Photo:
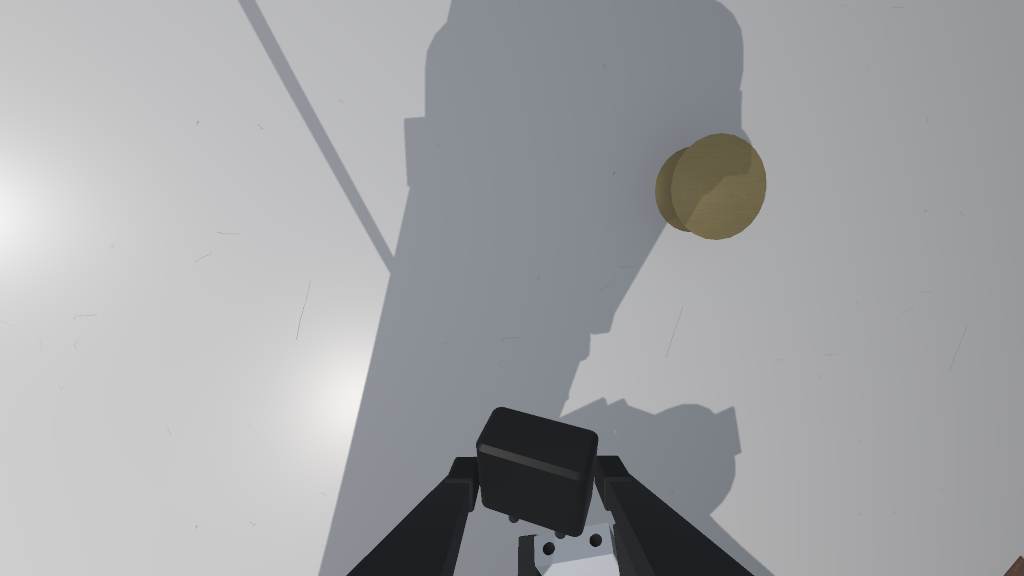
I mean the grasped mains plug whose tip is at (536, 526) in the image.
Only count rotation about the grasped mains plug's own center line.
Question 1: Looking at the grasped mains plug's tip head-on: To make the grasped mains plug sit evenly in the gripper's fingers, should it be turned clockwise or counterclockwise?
Clockwise
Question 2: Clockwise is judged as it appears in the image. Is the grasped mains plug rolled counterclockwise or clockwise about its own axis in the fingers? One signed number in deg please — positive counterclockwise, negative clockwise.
-20
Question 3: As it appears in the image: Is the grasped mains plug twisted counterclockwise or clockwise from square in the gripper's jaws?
Clockwise
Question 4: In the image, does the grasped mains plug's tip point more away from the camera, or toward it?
Away
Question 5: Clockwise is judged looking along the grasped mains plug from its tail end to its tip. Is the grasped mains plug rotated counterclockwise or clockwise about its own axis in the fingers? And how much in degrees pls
Clockwise, 20 degrees
